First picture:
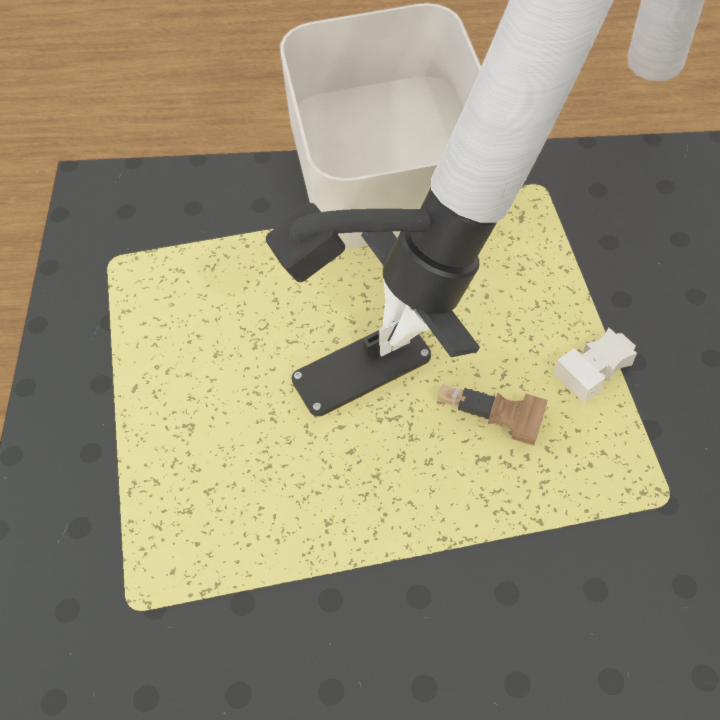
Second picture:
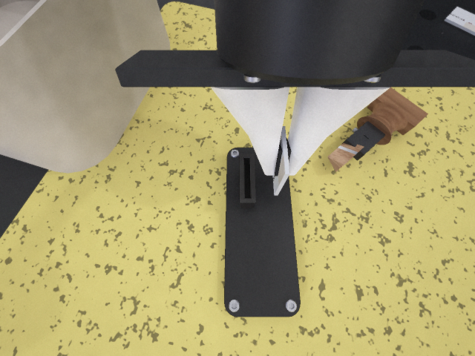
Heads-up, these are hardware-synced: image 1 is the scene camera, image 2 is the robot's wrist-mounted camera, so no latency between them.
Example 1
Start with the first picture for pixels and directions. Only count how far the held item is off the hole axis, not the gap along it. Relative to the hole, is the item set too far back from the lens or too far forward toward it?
Too far forward toward the lens, 13.6 mm.
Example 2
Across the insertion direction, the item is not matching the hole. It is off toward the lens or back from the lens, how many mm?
Toward the lens, 13.6 mm.
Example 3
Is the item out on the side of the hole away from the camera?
No
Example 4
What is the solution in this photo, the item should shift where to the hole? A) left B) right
A
